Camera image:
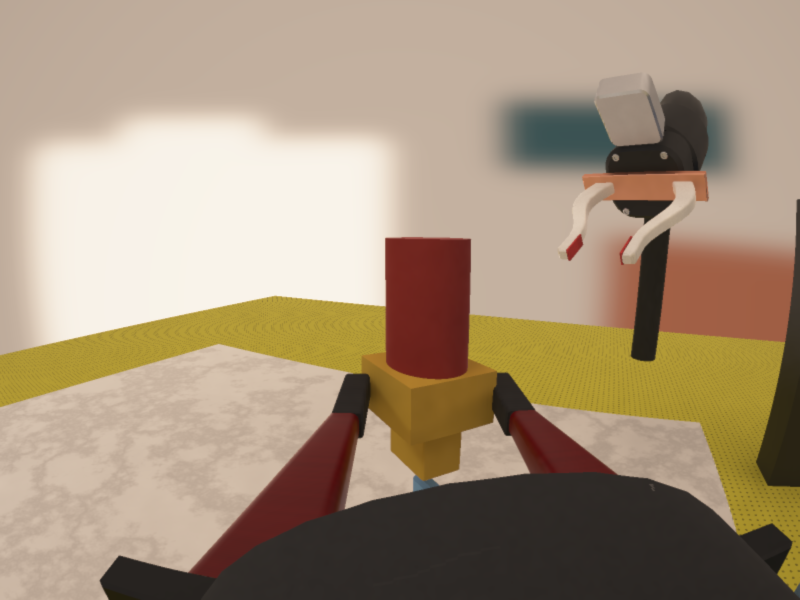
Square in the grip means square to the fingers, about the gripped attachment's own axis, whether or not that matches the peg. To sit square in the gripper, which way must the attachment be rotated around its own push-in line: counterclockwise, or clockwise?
It must be rotated clockwise, by 27 degrees.
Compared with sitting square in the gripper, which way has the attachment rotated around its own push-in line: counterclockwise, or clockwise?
It has rotated counterclockwise, by 27 degrees.
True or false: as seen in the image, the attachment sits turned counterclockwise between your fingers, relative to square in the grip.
True
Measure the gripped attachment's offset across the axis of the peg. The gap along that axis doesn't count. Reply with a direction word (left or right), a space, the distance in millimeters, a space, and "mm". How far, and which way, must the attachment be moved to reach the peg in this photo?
right 2 mm
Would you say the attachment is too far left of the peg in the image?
Yes
